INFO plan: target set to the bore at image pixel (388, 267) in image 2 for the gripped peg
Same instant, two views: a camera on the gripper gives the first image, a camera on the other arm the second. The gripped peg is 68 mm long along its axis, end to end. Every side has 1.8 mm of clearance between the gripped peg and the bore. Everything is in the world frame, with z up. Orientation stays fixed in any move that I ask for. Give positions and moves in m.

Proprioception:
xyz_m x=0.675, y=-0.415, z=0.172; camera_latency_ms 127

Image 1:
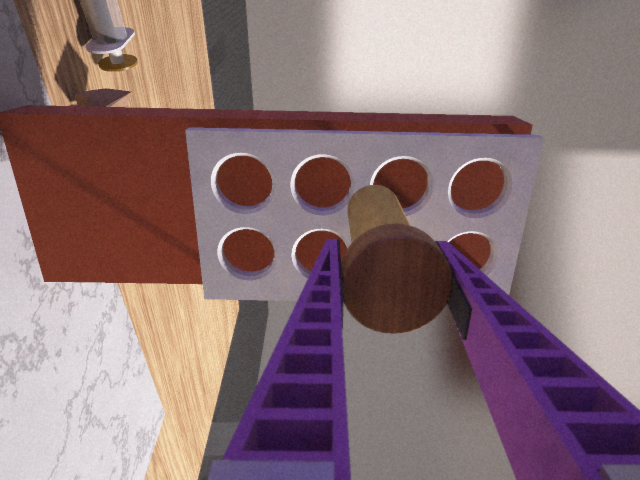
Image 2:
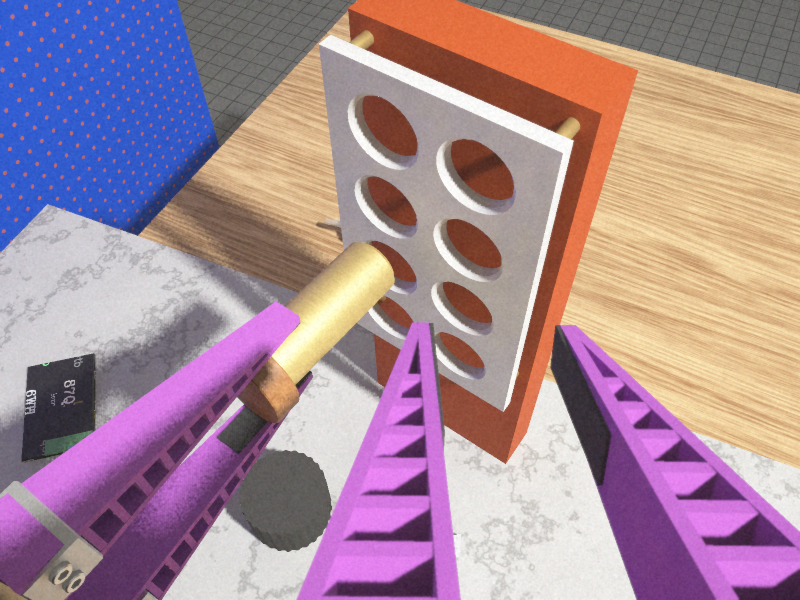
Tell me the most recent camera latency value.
127 ms
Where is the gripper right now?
x=0.675, y=-0.415, z=0.172
